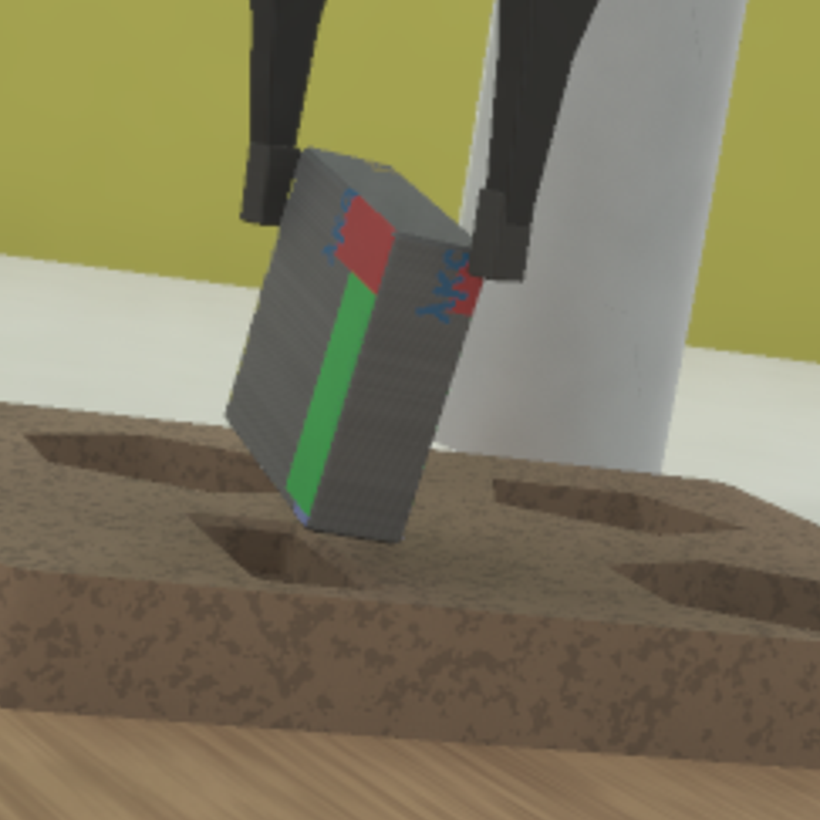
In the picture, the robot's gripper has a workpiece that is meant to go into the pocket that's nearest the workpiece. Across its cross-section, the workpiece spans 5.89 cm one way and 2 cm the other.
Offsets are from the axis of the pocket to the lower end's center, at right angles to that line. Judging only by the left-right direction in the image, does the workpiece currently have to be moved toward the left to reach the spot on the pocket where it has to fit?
Yes
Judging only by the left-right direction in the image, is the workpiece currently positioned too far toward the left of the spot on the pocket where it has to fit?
No
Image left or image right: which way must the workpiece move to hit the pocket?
Image left
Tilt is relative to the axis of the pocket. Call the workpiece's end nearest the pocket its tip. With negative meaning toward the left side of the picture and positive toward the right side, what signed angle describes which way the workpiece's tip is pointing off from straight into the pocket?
-8°
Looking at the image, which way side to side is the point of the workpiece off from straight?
Left
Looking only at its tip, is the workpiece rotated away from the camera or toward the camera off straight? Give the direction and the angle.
Away from the camera, 9°
